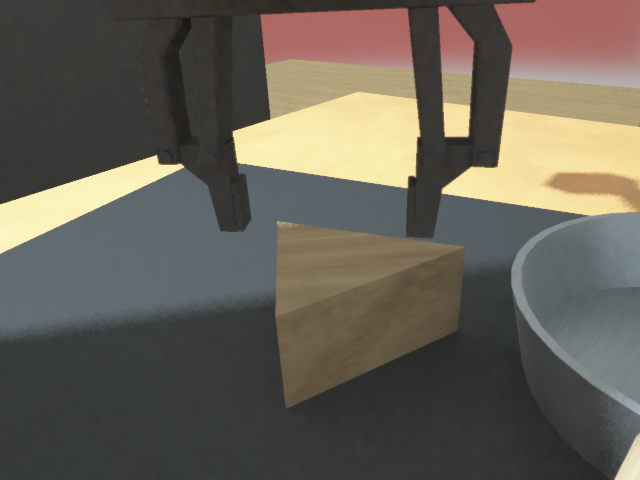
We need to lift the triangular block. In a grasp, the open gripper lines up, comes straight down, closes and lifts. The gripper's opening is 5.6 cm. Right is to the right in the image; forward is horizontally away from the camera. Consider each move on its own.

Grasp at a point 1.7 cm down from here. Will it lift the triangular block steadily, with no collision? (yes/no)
no

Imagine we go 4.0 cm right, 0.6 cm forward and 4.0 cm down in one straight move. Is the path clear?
No

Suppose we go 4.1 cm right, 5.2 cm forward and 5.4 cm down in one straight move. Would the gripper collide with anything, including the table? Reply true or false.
true

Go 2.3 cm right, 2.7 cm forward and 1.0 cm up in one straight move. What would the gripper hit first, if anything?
Nothing

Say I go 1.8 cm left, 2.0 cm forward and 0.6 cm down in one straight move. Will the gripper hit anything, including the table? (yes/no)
no

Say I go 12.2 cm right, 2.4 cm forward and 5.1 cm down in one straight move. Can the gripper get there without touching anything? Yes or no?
No
